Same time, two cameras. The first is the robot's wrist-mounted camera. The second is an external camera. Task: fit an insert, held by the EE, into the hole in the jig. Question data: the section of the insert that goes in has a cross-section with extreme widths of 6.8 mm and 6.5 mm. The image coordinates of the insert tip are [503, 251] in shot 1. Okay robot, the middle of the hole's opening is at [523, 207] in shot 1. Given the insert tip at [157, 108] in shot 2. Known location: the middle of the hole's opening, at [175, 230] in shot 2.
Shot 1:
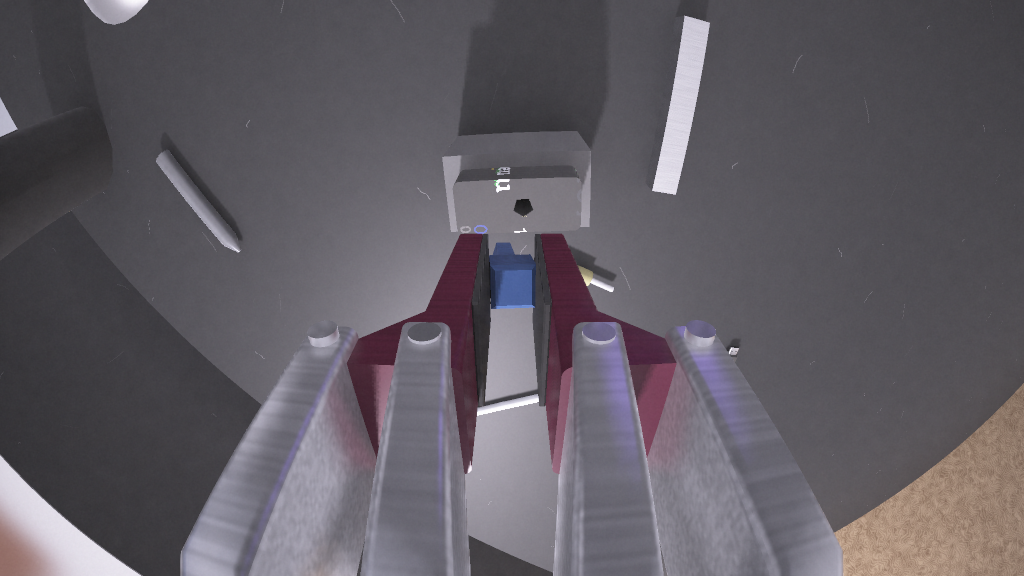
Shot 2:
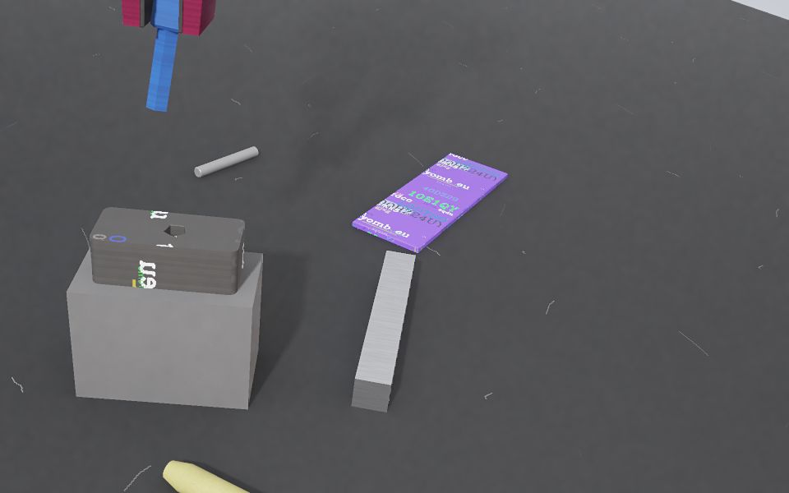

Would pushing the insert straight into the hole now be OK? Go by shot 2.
Not yet. Tilt the insert's rear end 9° left and 13° toward the camera, pivoting on its leading end. Roll it 3° counterclockwise, as seen from its rear end. Shift the insert 5.5 mm right and 3.8 mm toward the camera. Then slide it straight in.
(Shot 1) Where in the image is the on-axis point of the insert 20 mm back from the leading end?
[507, 267]
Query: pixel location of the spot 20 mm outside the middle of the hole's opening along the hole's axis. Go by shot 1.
[523, 226]
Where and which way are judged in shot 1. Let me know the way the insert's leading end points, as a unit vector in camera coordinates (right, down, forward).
[-0.08, -0.29, 0.95]
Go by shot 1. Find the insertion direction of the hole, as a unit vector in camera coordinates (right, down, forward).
[0.02, -0.52, 0.85]
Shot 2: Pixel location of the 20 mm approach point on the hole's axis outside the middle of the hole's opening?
[174, 181]
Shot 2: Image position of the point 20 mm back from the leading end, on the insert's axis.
[165, 49]
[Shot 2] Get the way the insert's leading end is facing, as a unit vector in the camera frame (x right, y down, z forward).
[-0.22, 0.94, 0.28]
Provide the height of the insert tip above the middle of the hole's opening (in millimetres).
45.5 mm
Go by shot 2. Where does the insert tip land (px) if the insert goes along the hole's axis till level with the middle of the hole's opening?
[159, 225]
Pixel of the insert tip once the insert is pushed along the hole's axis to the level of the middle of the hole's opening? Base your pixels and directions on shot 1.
[507, 201]
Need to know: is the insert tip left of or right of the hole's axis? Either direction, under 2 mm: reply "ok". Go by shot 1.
left
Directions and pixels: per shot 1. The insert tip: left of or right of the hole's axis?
left
